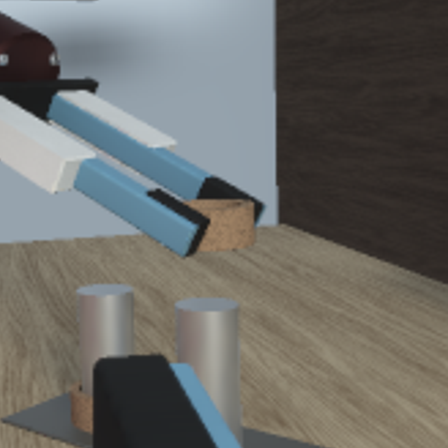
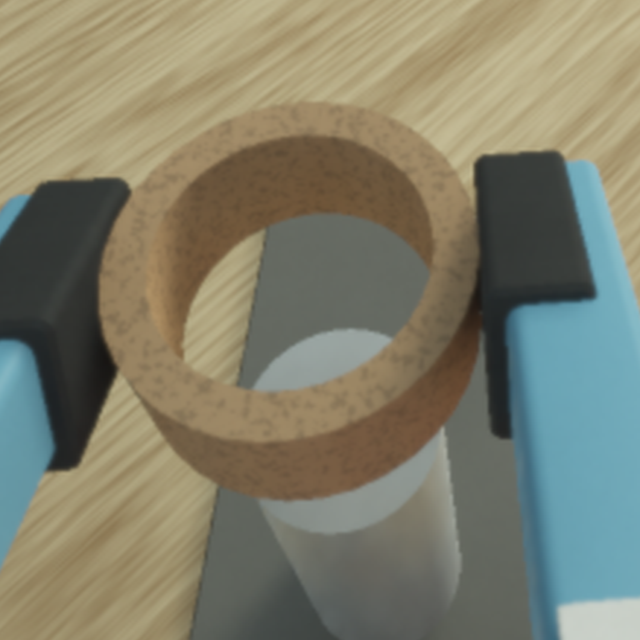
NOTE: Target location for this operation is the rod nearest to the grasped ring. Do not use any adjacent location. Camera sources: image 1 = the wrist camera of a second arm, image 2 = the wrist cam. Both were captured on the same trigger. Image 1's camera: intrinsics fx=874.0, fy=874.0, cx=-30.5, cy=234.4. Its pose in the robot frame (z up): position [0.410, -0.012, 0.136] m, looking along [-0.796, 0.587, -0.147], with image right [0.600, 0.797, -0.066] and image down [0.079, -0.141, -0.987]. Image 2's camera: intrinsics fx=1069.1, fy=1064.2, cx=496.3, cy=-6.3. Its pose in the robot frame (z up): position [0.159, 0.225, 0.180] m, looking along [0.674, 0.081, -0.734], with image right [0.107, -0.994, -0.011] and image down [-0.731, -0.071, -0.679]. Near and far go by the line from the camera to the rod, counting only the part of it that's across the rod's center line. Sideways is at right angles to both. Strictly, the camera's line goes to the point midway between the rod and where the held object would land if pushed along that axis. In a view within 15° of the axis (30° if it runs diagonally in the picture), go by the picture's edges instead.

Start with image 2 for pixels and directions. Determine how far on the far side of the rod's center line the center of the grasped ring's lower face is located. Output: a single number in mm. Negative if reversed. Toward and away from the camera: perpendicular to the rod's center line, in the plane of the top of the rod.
1.0
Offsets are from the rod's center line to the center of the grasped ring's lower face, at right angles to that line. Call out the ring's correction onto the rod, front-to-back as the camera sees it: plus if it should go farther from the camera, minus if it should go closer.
-1.0 mm
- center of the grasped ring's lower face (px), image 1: x=207, y=243
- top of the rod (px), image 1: x=206, y=304
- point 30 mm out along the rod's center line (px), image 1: x=204, y=225
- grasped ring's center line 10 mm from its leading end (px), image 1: x=207, y=217
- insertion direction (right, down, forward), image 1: [0.07, 0.99, 0.15]
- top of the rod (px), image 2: x=340, y=424
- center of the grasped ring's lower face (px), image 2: x=313, y=324
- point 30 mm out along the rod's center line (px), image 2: x=302, y=303
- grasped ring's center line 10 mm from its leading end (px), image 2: x=298, y=276
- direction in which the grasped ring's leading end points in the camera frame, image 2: [0.01, 0.68, 0.73]
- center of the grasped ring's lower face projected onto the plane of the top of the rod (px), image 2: x=341, y=415
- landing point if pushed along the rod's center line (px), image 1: x=209, y=304
